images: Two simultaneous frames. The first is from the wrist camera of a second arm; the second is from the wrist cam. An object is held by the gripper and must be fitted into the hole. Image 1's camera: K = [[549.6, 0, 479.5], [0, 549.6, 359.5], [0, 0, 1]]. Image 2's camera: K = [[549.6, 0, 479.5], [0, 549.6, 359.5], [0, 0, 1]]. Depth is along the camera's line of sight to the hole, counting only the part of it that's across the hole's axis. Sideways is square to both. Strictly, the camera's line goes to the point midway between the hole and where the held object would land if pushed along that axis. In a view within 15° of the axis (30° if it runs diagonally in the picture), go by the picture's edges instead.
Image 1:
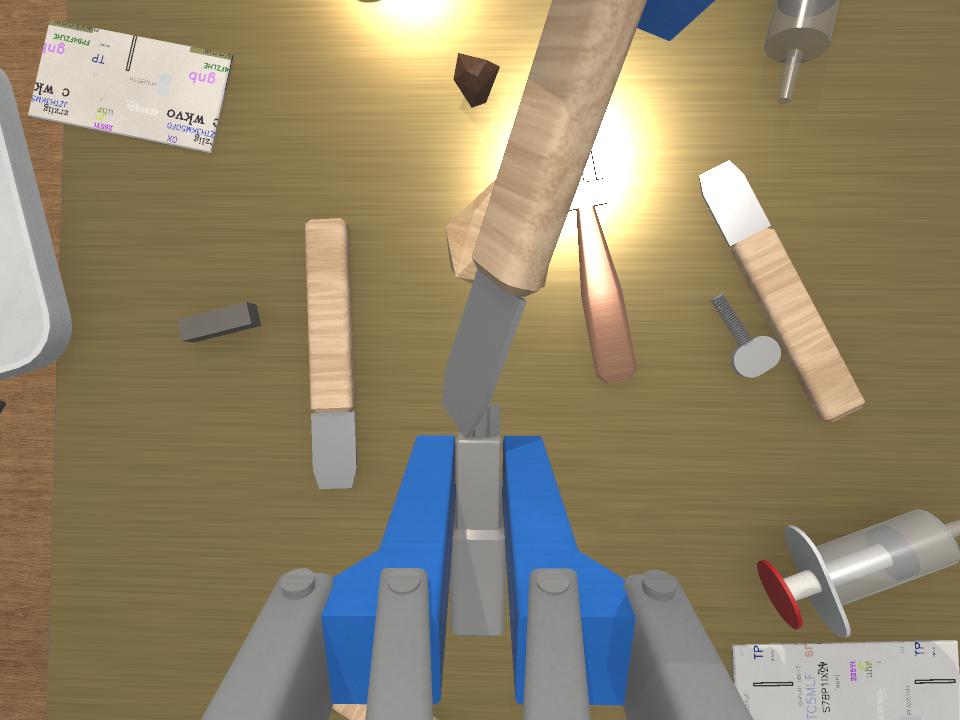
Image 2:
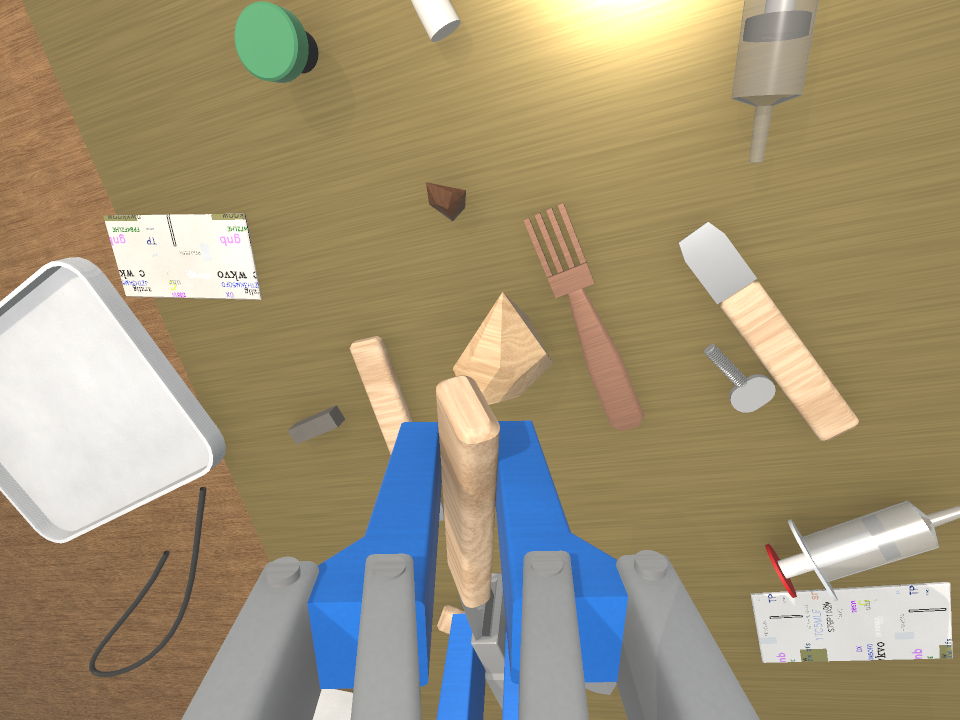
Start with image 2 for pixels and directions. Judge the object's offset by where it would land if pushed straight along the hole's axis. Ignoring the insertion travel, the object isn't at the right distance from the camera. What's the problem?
It's too close to the camera.
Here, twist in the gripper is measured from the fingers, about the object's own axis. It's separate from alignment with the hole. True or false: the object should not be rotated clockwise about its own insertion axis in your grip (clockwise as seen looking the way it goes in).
False
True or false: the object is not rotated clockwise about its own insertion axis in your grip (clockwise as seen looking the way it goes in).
True
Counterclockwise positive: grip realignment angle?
-21.1°
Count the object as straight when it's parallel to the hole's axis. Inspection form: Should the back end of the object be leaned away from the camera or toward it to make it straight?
The back end should be leaned 16.6° away from the camera.
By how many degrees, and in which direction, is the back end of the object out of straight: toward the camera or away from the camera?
16.6°, toward the camera
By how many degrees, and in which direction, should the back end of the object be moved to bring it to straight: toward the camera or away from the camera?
16.6°, away from the camera
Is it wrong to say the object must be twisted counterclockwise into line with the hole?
Yes
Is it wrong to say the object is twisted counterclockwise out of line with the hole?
No
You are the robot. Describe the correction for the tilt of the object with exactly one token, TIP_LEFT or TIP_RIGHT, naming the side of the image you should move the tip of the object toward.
TIP_RIGHT
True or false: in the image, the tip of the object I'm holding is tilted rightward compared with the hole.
False
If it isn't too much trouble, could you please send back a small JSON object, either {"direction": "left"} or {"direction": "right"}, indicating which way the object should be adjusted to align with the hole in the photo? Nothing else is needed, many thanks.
{"direction": "right"}
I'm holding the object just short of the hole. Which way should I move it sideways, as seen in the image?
Right.
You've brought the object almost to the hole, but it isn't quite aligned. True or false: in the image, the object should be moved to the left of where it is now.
False
